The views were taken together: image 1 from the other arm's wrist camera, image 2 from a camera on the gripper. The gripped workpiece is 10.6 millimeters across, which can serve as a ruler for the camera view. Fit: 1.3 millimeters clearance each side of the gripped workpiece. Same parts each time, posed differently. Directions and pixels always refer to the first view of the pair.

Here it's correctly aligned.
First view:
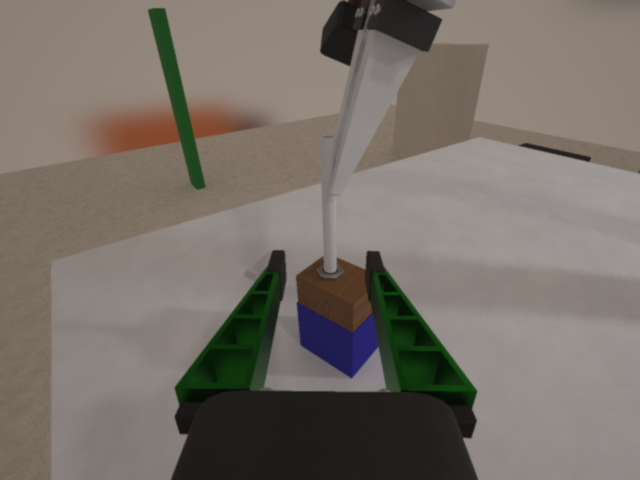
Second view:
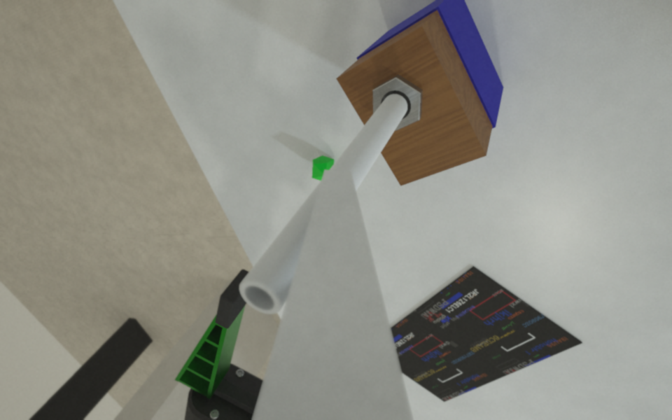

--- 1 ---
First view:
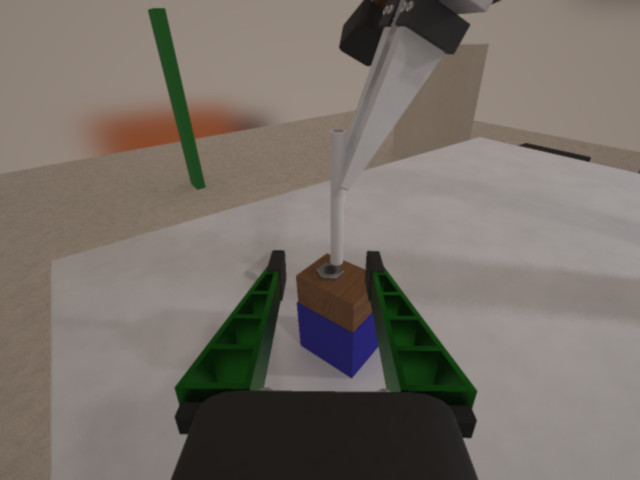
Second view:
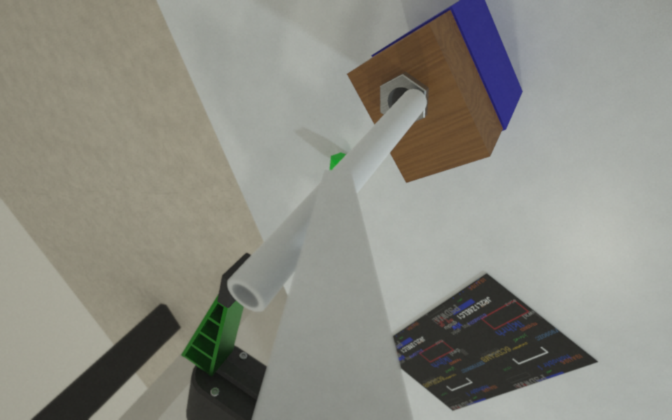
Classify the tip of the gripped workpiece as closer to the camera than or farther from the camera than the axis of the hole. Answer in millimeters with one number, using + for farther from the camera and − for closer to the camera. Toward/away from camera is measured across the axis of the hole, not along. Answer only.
5
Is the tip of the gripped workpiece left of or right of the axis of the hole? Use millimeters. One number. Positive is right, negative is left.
6
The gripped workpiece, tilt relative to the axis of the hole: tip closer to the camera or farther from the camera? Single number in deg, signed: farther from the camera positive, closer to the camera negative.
3

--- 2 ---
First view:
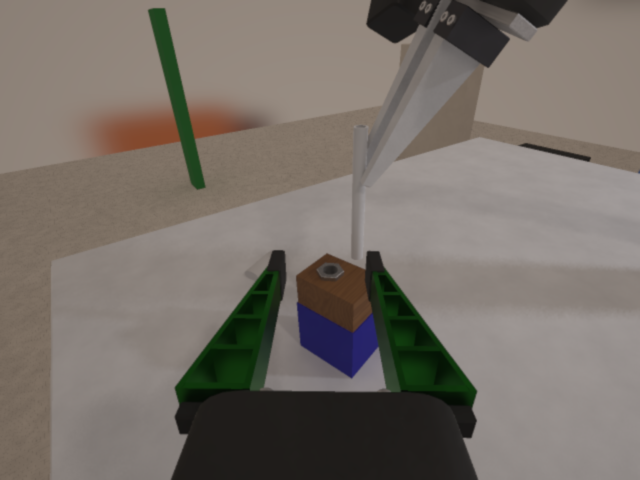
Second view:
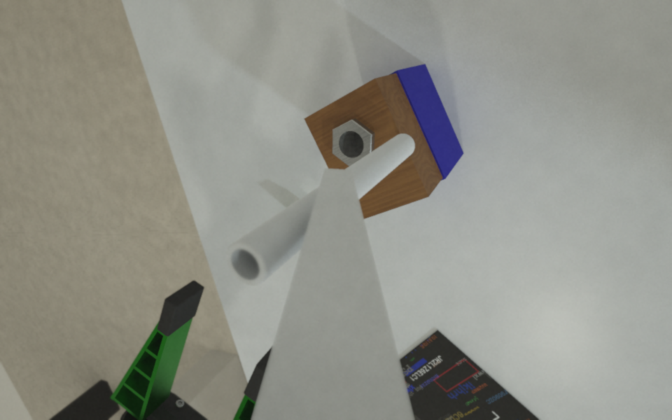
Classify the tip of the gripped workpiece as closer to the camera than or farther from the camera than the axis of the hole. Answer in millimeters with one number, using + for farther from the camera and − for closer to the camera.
15
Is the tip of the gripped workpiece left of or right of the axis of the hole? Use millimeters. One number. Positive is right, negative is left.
23
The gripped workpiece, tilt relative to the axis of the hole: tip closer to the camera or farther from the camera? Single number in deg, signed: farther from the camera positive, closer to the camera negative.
0

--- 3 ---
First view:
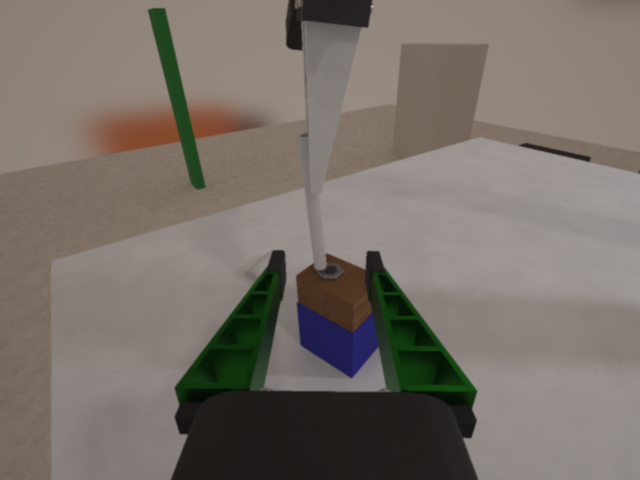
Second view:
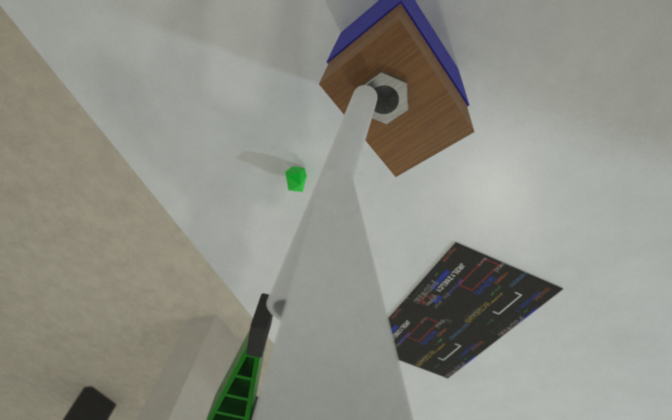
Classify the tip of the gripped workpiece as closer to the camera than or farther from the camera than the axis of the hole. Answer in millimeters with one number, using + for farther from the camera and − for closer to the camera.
1
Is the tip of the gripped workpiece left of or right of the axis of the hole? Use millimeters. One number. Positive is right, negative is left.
-8
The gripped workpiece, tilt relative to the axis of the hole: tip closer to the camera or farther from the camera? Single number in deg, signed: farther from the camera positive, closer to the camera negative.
3

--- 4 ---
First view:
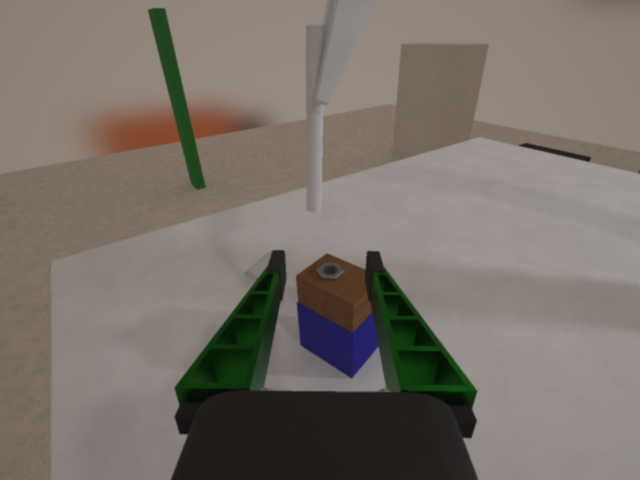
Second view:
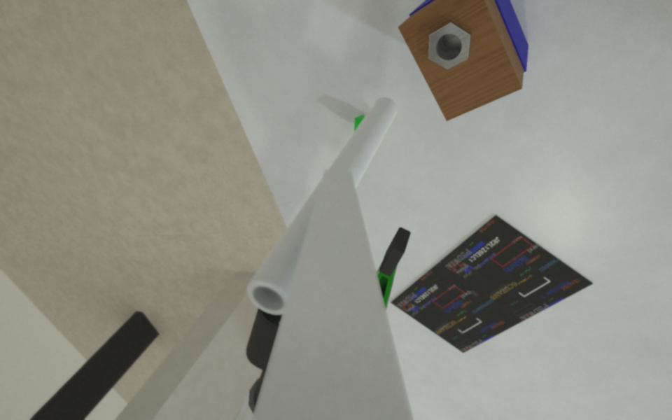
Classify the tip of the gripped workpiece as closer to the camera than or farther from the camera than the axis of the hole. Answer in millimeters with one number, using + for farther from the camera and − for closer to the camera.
-14
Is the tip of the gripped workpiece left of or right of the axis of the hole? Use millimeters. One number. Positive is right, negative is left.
-11
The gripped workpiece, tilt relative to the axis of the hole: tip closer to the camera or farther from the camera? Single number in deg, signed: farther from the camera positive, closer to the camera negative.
-2
